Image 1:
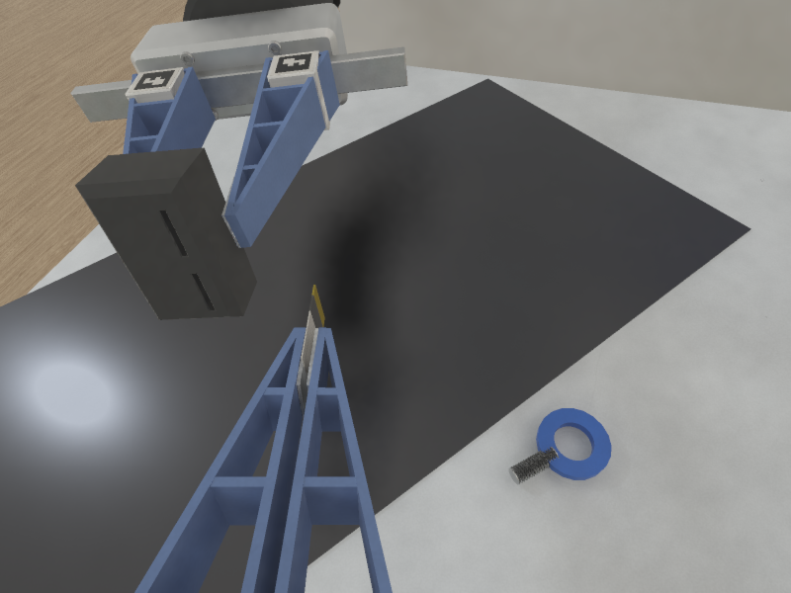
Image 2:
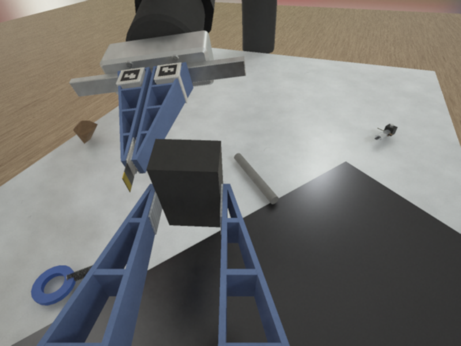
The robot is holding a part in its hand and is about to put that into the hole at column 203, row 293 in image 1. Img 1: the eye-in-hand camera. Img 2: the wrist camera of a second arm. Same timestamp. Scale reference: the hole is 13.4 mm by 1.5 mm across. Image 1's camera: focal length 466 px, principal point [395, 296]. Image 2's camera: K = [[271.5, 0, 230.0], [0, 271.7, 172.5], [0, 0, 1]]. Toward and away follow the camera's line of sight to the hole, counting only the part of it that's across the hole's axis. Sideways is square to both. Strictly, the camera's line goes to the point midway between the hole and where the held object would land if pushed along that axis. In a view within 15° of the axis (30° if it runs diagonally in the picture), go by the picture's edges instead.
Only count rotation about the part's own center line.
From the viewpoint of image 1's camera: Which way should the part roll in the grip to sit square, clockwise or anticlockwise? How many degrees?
7° clockwise

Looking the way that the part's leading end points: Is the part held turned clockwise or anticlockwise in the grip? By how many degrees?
7° anticlockwise
